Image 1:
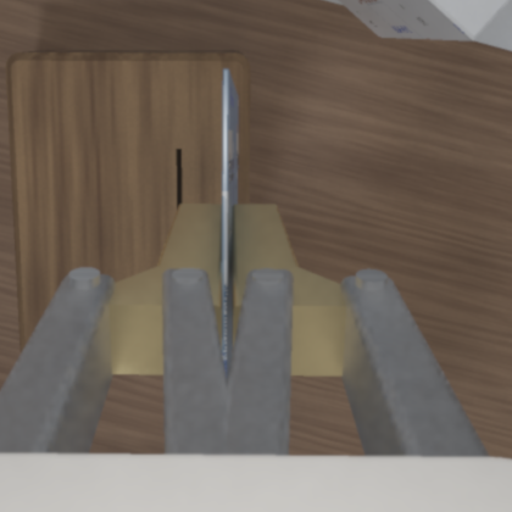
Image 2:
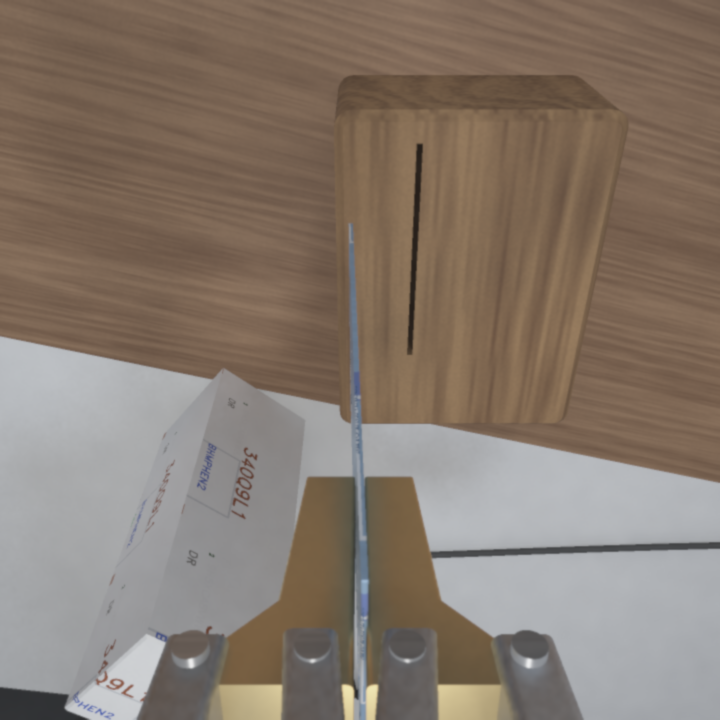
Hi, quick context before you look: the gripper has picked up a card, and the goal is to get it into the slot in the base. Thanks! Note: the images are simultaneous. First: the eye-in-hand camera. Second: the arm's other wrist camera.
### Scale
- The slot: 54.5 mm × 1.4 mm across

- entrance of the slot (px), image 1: (179, 250)
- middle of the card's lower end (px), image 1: (235, 203)
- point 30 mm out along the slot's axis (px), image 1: (172, 282)
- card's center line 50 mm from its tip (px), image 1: (230, 221)
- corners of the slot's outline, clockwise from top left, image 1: (176, 152), (181, 152), (183, 343), (177, 342)
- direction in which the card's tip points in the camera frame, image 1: [0.04, -0.09, 0.99]
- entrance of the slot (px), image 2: (414, 259)
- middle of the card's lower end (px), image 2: (351, 321)
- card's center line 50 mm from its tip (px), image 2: (357, 486)
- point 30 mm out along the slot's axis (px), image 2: (424, 324)
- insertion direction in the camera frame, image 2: [0.00, -0.56, 0.83]
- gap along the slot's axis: 5 mm
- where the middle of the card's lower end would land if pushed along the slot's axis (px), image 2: (351, 310)
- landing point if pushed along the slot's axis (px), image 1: (235, 199)

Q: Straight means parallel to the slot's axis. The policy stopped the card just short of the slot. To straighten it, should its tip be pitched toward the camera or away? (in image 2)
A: Its tip should be pitched away from the camera.

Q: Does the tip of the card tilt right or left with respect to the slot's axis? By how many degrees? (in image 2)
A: left, 1°

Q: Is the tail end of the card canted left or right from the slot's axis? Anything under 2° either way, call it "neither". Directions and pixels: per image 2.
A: neither

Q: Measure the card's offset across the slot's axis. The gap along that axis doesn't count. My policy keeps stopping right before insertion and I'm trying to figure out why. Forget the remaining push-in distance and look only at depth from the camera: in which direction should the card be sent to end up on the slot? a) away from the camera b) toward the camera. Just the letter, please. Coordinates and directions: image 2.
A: b

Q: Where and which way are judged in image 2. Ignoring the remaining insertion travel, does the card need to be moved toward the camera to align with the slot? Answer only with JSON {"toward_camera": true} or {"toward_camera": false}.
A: {"toward_camera": true}
